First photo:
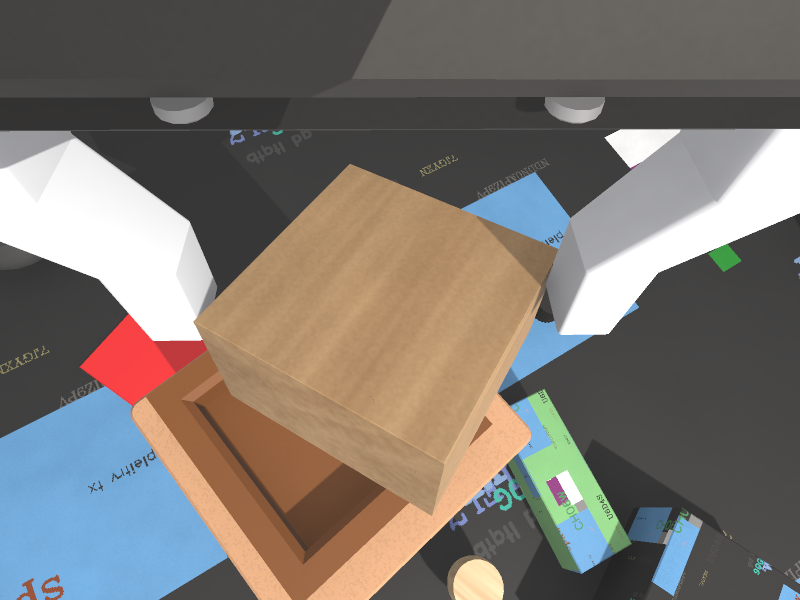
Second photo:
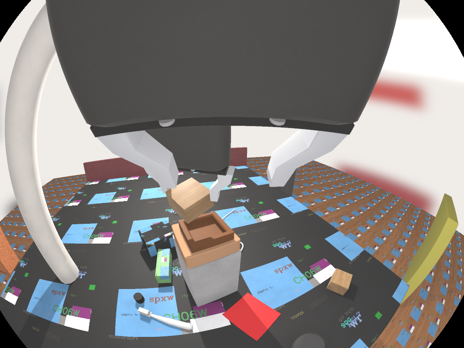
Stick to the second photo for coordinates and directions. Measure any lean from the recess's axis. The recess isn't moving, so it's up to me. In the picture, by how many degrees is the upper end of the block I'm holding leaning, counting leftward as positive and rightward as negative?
4°
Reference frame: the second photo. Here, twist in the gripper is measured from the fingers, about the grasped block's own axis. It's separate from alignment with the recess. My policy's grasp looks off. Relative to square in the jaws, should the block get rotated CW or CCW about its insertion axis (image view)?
CCW
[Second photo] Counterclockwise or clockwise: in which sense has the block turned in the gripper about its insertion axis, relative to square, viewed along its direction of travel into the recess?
Clockwise
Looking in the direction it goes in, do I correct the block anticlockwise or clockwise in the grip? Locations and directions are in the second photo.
anticlockwise
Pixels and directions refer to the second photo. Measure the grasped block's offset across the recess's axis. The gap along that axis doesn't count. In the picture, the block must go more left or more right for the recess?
More right
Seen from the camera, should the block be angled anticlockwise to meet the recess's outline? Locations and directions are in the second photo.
No
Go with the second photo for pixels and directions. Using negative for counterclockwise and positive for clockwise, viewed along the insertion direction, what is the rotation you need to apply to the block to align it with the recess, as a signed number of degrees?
+18°
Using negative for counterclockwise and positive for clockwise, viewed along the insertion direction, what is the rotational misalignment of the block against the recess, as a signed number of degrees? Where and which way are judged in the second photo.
-18°
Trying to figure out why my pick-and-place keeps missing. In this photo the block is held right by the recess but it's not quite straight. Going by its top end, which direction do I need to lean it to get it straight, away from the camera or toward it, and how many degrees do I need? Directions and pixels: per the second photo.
Away from the camera, 15°
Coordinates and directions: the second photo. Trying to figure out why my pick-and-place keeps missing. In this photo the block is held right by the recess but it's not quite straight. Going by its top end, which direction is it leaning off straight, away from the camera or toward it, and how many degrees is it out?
Toward the camera, 15°
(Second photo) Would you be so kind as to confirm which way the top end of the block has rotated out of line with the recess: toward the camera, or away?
Toward
